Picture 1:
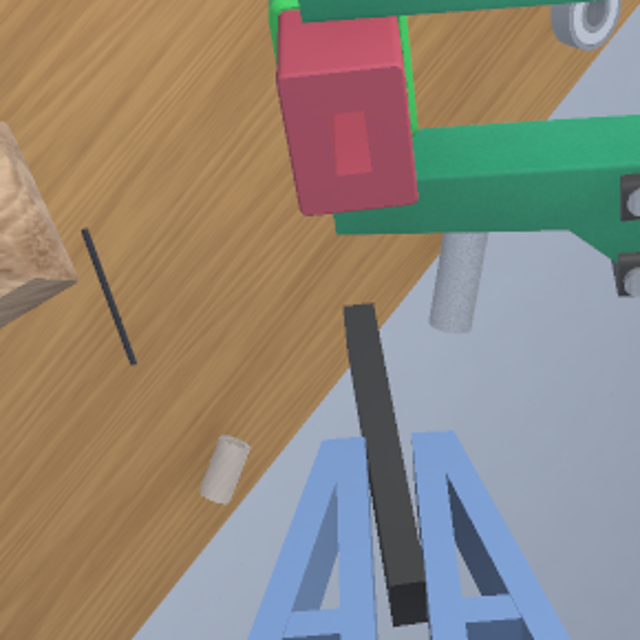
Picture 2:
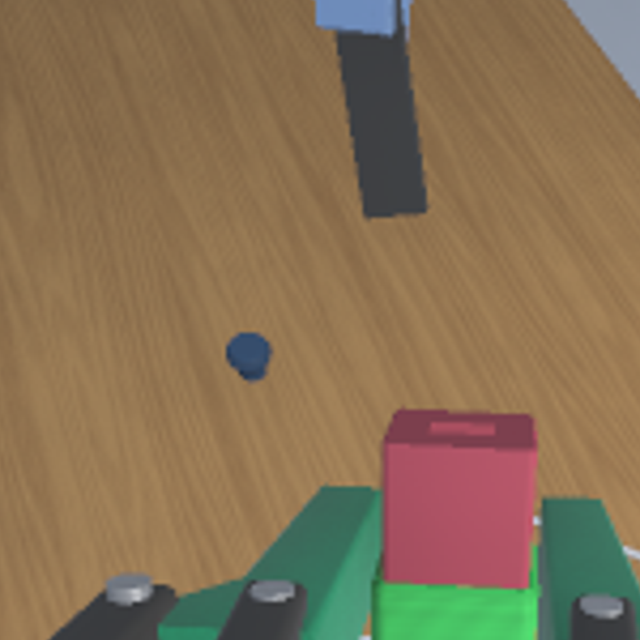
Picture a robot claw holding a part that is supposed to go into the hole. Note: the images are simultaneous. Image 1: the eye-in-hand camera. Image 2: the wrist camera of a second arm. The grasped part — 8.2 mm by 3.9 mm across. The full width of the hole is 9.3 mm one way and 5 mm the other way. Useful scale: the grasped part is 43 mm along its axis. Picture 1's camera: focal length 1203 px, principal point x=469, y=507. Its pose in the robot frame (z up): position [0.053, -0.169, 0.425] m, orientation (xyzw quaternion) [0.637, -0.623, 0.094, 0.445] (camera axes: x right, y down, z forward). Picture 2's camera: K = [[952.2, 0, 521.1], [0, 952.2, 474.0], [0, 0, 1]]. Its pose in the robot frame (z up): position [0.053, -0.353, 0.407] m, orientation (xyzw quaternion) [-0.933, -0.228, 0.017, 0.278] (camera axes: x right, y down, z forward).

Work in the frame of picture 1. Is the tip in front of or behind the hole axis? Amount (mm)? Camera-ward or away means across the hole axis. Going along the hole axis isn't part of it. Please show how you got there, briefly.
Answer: Picture 1: tip at x=360, y=328, hole at x=350, y=143
Picture 2: tip at x=396, y=213, hole at x=462, y=428
Let g be the gap along the axis, d the offset away from picture 1's camera, and s the offset to the right in picture 1
s ≈ -0.2 mm
In picture 1 it looks 22.6 mm out along the axis: 0.46 g + 0.89 d = 22.6
In picture 2 it looks 28.6 mm out along the axis: 0.95 g + 0.04 d - 0.31 s = 28.6
Solving: g = 29.6 mm, d = 10.1 mm
Final answer: 10.1 mm behind
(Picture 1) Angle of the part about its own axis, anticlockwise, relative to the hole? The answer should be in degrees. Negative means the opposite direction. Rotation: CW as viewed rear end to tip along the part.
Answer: -3
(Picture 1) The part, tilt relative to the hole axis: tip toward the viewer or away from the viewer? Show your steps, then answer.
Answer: Tip at x=360, y=328
30 mm back along its center line: x=393, y=512
If it were straight, that would be at x=370, y=489
The difference has a component of 26.9 px away from the viewer
At about 6.41 px/mm, that's 26.9 / 6.41 = 4.2 mm
Its rear end leans asin(4.2 / 30) = 8° that way, so its tip points toward the viewer
Final answer: Toward
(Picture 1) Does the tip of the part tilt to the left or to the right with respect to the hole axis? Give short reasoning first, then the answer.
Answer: Tip at x=360, y=328
30 mm back along its center line: x=393, y=512
If it were straight, that would be at x=370, y=489
The difference has a component of 21.4 px to the right
At about 8.96 px/mm, that's 21.4 / 8.96 = 2.4 mm
Its rear end leans asin(2.4 / 30) = 5° that way, so its tip points to the left
Final answer: Left
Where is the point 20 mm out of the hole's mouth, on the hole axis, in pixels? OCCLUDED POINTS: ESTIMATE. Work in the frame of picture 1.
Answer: x=355, y=219
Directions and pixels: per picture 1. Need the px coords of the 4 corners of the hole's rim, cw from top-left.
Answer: x=327, y=114, x=363, y=110, x=372, y=172, x=336, y=175
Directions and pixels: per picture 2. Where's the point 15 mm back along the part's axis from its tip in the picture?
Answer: x=379, y=95
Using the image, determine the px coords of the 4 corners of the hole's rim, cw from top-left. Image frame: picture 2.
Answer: x=432, y=421, x=495, y=424, x=494, y=435, x=429, y=432
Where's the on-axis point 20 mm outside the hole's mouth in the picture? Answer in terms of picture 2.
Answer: x=467, y=290
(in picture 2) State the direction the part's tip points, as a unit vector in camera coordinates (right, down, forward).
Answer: [0.09, 0.90, 0.42]
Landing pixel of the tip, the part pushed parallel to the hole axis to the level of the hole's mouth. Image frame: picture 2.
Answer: x=395, y=422
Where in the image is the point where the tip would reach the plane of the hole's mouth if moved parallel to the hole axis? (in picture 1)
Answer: x=352, y=207
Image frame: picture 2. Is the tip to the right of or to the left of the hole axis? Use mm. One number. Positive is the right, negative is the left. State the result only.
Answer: -9.8
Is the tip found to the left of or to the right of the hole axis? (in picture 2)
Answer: Left
